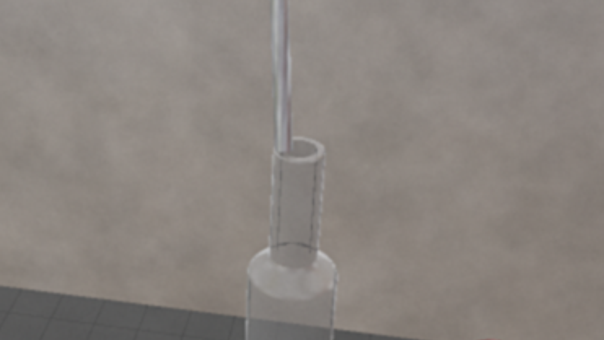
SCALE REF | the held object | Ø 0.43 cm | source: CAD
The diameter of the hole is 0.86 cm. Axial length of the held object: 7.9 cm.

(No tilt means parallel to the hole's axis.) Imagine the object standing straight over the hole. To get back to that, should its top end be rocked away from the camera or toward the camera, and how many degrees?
Toward the camera, 16 degrees.

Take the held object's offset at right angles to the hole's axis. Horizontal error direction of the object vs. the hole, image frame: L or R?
L

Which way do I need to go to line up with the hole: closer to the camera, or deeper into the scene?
Deeper into the scene.

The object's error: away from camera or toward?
Toward the camera.

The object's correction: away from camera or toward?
Away from the camera.

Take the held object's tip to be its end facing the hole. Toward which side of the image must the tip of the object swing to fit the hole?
Left
